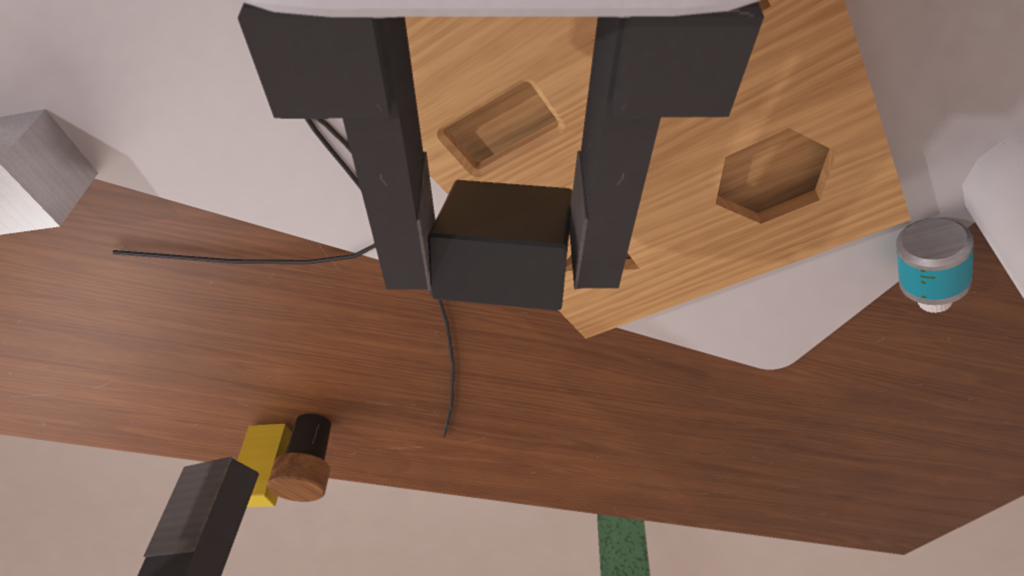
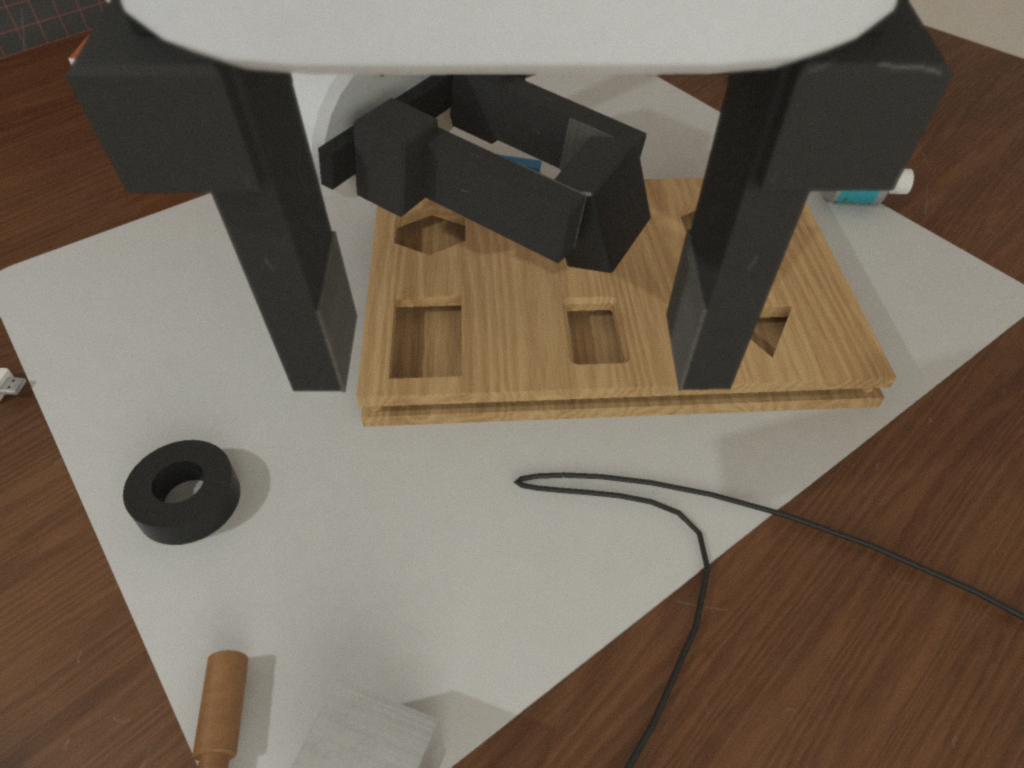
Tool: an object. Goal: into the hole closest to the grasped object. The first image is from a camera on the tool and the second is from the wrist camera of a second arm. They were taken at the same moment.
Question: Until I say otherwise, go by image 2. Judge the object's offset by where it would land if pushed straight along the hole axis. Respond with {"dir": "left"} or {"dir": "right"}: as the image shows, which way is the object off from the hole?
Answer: {"dir": "right"}
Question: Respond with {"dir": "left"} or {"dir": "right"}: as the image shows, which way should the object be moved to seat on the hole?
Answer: {"dir": "left"}
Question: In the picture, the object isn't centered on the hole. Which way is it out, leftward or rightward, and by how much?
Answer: Rightward, 1.5 mm
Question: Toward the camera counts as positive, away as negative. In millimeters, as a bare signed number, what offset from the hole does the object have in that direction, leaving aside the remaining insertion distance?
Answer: -4.8
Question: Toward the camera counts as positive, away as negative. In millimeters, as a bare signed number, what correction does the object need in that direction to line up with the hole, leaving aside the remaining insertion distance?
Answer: 4.8
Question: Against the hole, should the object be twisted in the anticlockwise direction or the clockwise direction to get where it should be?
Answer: anticlockwise
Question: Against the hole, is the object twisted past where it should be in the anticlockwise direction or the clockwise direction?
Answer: clockwise
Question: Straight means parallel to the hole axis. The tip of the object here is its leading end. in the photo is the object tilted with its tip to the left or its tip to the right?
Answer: right
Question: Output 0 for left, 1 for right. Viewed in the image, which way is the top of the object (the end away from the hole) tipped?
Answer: 0
